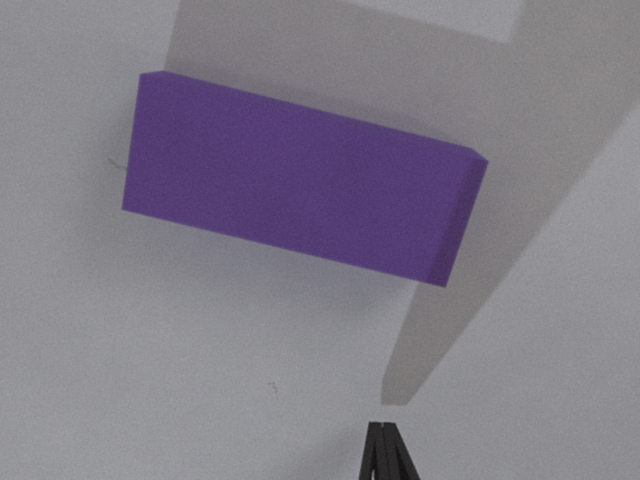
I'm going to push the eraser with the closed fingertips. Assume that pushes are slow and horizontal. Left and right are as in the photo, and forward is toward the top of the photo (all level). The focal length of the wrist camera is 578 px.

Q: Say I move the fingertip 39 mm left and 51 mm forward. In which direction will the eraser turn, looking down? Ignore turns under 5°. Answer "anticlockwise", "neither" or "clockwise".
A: clockwise
